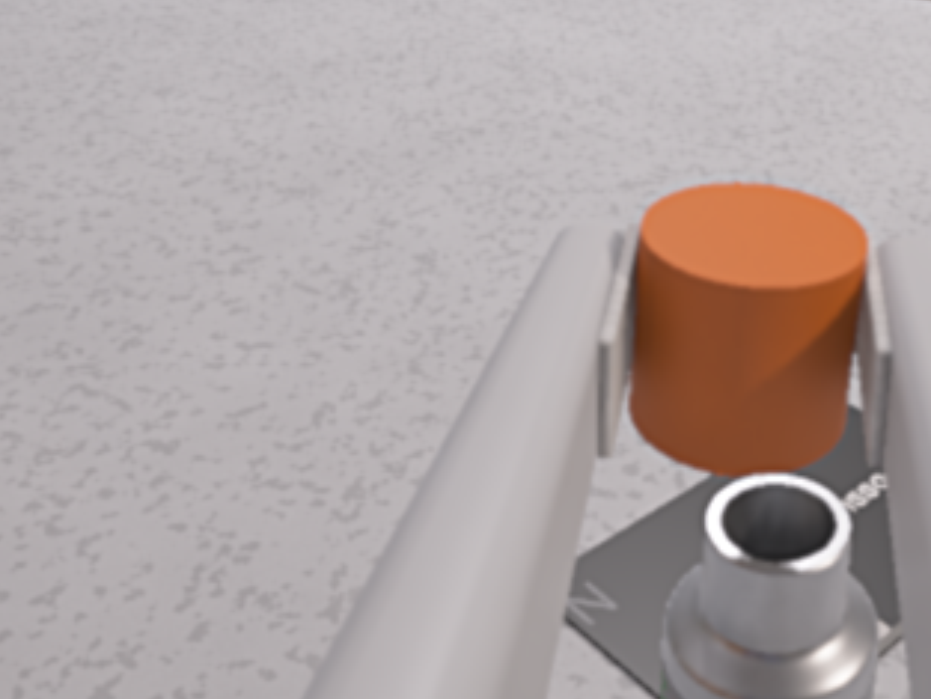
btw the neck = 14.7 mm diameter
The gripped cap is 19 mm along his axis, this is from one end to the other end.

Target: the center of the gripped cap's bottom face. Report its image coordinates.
(737, 409)
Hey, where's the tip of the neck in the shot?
(778, 520)
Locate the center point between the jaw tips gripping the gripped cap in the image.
(749, 277)
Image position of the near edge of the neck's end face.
(776, 573)
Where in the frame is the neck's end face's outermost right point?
(851, 525)
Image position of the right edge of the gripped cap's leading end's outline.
(845, 419)
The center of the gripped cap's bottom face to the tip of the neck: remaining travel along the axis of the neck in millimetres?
14 mm
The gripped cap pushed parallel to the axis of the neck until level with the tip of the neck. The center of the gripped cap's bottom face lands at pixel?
(730, 536)
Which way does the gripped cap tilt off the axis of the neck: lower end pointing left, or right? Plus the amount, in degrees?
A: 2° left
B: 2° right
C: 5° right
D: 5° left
A
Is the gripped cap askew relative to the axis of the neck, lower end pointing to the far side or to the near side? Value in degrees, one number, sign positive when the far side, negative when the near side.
0
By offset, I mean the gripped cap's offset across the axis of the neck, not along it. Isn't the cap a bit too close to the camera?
Yes
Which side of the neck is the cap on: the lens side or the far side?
the lens side
